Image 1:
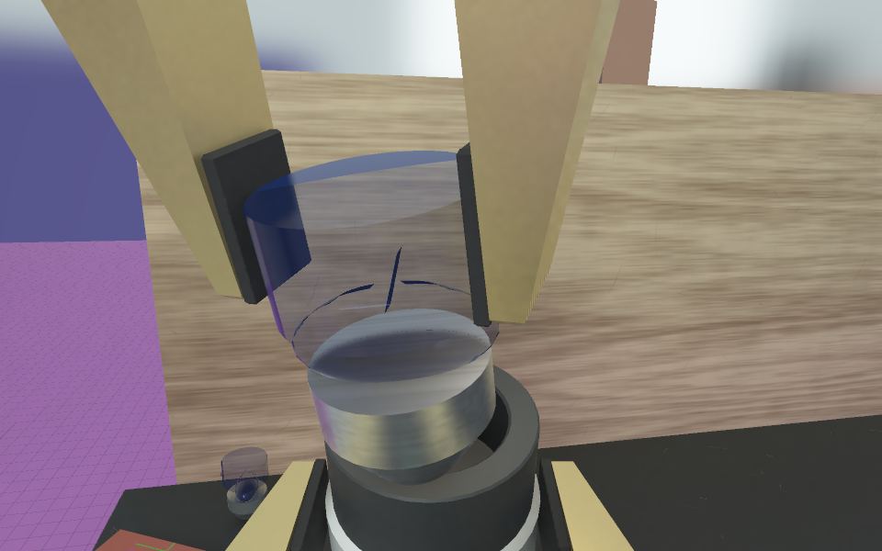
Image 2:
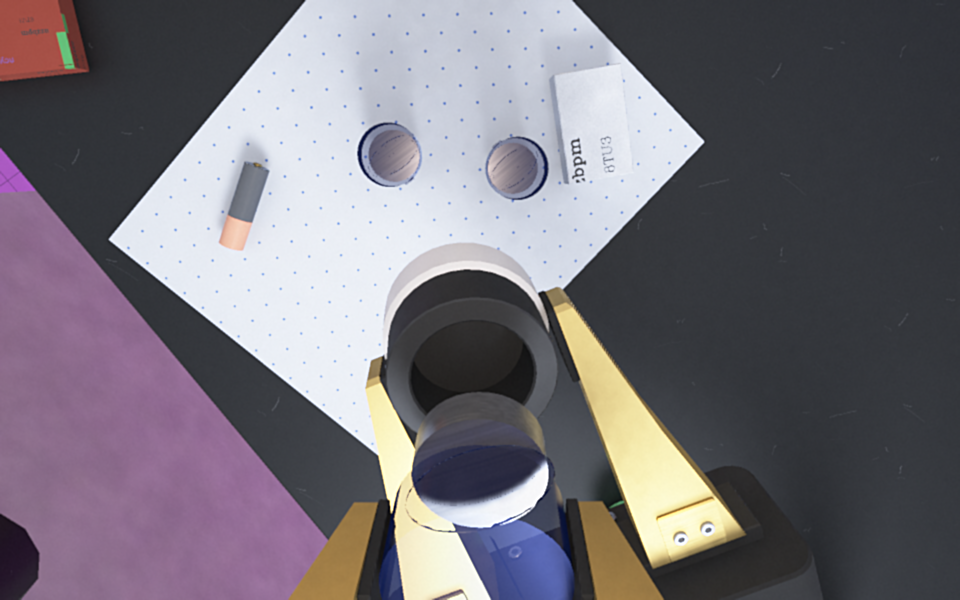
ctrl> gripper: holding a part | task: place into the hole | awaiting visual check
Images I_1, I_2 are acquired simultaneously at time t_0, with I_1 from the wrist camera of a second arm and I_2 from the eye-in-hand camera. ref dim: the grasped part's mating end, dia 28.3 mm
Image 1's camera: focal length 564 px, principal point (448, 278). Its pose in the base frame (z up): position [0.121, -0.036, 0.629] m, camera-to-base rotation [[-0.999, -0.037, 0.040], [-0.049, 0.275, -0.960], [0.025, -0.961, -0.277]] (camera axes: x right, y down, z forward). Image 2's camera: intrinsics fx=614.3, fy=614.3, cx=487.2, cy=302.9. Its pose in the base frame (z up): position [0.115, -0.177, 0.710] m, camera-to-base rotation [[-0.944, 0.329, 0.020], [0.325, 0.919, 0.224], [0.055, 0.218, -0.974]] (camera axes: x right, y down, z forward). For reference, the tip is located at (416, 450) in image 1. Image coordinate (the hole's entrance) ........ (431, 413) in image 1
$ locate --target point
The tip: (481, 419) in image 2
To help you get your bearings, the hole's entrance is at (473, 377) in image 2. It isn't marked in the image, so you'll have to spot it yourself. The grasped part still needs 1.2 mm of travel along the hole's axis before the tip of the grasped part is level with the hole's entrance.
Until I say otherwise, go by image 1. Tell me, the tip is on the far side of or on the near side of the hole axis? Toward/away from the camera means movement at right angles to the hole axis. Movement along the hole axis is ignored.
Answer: near side
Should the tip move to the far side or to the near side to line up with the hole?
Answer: far side
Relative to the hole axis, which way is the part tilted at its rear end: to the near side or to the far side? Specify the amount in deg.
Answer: 2 degrees to the far side
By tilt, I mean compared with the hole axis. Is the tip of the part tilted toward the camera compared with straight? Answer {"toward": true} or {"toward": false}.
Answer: {"toward": true}
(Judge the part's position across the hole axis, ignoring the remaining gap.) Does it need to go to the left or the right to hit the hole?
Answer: right
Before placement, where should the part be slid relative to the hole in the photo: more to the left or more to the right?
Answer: It should be slid more to the right.
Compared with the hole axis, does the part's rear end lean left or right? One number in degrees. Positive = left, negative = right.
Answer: 6
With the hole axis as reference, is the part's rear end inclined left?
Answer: yes
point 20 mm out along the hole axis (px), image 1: (430, 323)
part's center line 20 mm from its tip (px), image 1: (399, 352)
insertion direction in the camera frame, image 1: [0.00, 0.88, 0.47]
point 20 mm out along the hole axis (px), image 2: (482, 430)
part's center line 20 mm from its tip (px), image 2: (479, 477)
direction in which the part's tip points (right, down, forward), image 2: [0.00, -0.42, 0.91]
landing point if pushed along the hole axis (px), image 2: (480, 416)
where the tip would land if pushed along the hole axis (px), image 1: (416, 455)
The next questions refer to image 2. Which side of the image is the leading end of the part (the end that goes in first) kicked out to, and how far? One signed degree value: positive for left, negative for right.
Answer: -7°
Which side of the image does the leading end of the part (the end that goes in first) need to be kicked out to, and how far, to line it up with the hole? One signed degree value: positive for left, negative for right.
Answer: 7°
